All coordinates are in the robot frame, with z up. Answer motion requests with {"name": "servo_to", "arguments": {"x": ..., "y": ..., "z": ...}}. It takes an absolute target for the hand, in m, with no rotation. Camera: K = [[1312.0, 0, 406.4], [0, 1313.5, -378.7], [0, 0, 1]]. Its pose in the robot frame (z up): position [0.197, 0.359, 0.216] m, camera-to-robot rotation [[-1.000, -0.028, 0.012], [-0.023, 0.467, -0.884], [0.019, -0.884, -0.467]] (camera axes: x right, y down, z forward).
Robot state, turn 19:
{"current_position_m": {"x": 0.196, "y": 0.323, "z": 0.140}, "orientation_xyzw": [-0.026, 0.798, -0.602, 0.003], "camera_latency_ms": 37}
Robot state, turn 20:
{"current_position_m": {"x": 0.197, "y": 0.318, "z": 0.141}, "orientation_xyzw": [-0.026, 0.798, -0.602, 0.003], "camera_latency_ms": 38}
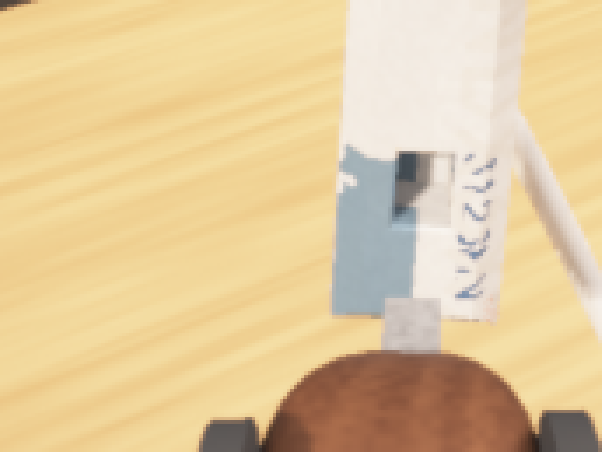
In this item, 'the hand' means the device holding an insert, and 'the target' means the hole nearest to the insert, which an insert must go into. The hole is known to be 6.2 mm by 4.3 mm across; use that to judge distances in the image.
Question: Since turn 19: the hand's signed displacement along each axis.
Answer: {"x": 0.001, "y": -0.005, "z": 0.001}
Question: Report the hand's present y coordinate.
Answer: 0.318
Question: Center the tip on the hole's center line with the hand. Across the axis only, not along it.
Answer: {"name": "servo_to", "arguments": {"x": 0.196, "y": 0.318, "z": 0.142}}
